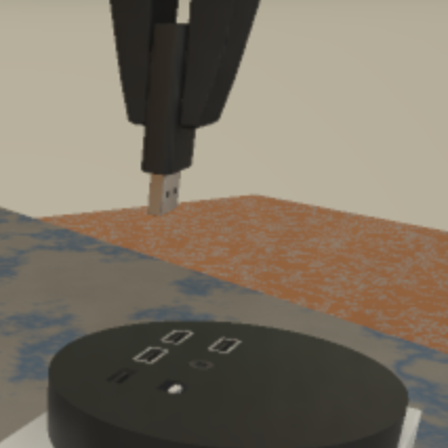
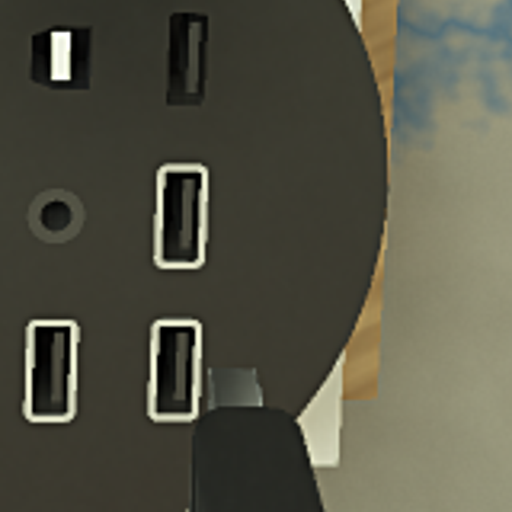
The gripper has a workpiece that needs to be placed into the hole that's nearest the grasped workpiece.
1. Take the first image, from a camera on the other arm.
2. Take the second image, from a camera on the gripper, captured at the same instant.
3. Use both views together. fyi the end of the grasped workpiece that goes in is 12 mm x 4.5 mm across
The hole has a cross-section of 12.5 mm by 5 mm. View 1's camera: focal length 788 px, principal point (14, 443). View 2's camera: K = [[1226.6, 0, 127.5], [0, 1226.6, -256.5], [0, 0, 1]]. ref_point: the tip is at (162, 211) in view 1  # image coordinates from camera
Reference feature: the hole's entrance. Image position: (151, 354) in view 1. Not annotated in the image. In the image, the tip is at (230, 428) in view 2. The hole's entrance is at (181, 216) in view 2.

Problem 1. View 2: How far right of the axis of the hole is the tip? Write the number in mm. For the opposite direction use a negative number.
0.0
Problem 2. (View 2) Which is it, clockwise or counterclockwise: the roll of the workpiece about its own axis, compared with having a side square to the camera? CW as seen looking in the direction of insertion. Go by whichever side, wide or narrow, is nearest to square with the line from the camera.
Clockwise
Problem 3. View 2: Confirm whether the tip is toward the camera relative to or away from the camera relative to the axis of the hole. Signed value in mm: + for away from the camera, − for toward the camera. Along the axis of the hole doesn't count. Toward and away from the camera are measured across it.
0.0
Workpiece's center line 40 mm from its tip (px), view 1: (177, 61)
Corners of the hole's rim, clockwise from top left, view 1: (135, 359), (152, 348), (166, 350), (150, 362)
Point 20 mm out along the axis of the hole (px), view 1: (155, 293)
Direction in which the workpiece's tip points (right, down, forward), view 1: [-0.01, 0.86, 0.50]
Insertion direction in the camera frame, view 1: [0.00, 0.90, 0.44]
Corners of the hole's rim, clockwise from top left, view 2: (164, 171), (201, 171), (197, 261), (161, 261)
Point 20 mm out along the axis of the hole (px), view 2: (199, 294)
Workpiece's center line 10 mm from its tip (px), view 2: (241, 493)
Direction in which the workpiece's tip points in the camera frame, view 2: [-0.02, -0.03, 1.00]
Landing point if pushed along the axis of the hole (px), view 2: (181, 216)
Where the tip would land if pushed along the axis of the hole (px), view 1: (151, 354)
